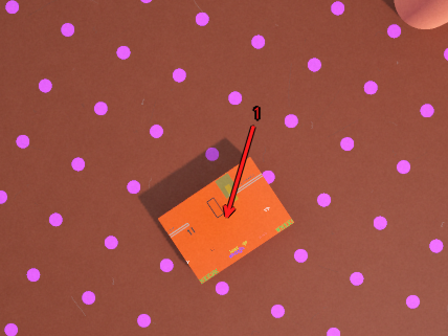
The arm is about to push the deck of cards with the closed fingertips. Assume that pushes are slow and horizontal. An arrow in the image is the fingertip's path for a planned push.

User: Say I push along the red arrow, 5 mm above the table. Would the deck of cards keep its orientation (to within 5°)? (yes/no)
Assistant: no
